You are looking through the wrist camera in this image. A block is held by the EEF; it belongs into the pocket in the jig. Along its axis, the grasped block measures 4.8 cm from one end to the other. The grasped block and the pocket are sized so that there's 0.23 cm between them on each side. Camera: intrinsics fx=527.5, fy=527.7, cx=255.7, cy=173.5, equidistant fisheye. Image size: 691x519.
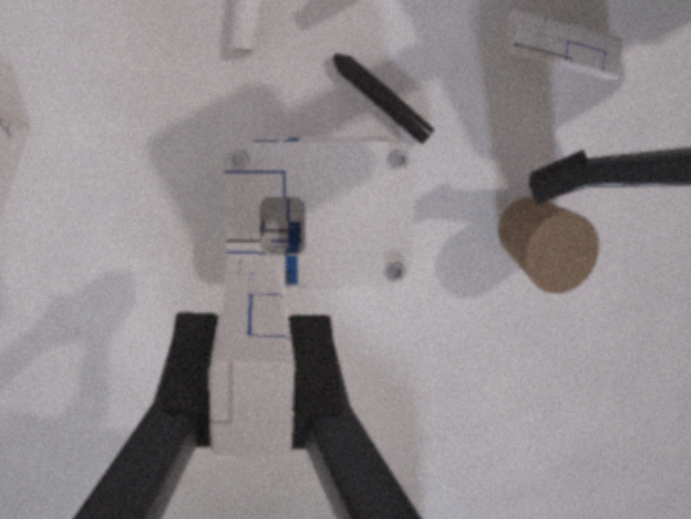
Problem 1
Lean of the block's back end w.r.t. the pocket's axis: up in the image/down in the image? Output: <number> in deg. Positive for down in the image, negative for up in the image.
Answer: -1
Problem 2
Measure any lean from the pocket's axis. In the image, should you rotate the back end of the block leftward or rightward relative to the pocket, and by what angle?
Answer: Leftward, 8°
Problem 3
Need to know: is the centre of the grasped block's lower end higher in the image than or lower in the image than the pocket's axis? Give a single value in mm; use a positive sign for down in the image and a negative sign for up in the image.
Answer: -1.6
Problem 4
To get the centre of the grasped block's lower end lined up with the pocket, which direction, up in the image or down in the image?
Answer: Down
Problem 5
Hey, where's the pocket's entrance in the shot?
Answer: [282, 226]
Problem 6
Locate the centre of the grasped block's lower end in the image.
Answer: [253, 292]
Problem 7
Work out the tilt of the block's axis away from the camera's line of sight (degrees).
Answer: 21°
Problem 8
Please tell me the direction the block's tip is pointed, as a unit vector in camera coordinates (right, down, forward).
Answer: [0.00, -0.13, 0.99]
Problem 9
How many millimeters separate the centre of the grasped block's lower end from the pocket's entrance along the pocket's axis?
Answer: Unclear when looking along the axis: about 57 to 76 mm. A side view would help.
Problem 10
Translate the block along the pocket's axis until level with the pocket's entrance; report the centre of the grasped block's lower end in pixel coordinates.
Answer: [281, 221]
